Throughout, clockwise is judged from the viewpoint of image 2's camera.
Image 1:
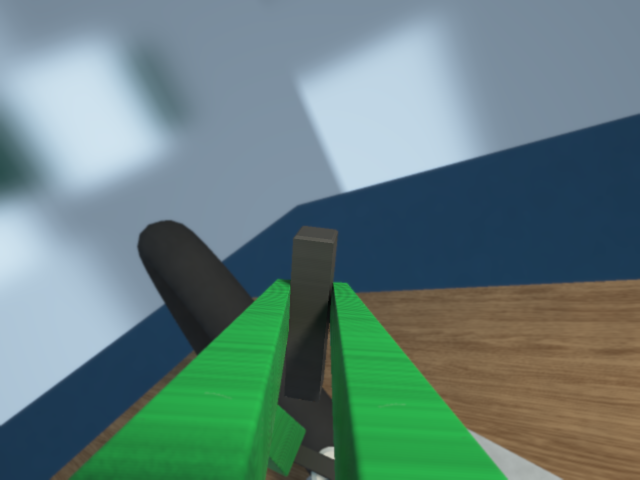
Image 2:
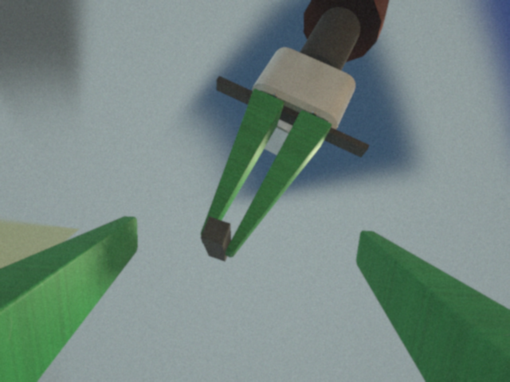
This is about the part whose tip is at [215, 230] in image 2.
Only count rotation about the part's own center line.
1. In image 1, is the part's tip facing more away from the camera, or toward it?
away

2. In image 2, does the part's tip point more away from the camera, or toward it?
toward

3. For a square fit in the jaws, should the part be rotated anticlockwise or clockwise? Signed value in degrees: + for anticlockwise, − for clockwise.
-8
